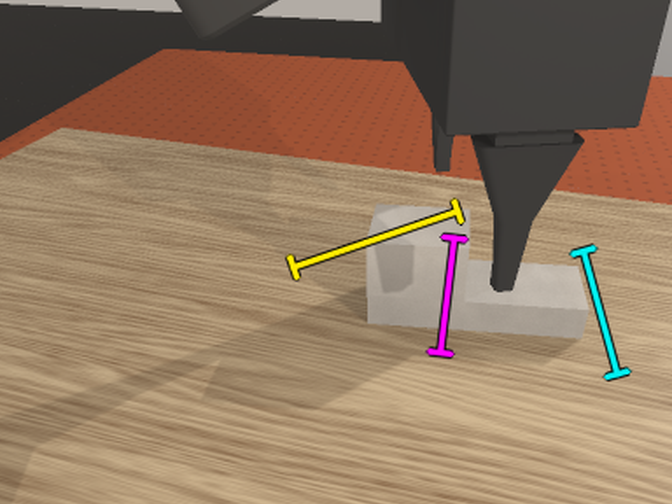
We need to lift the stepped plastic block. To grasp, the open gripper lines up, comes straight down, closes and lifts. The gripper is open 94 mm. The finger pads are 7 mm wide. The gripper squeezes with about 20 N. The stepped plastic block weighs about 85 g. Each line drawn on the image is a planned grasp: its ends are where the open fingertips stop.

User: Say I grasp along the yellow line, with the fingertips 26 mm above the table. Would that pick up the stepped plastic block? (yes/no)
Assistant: no
